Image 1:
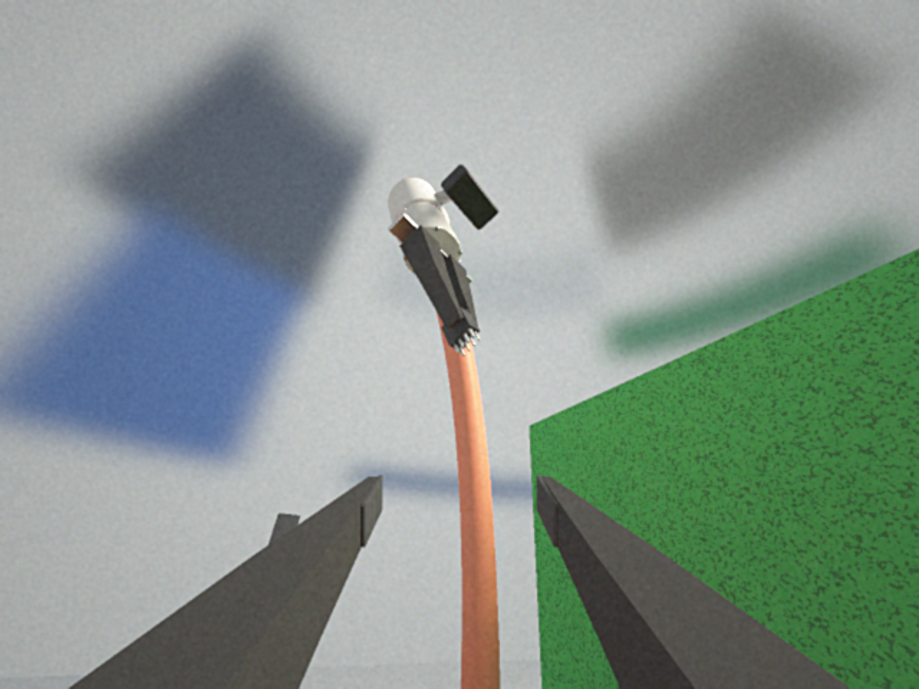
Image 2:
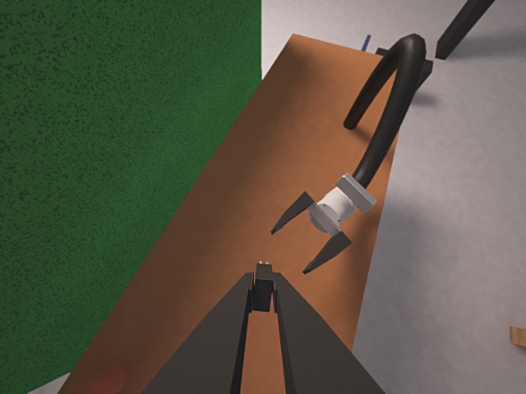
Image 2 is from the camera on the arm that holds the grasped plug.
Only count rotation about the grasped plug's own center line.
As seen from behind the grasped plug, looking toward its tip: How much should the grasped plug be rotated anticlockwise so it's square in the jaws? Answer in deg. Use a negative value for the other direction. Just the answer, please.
6
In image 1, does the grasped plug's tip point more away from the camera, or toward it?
toward
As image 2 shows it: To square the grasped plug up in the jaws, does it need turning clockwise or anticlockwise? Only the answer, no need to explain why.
anticlockwise
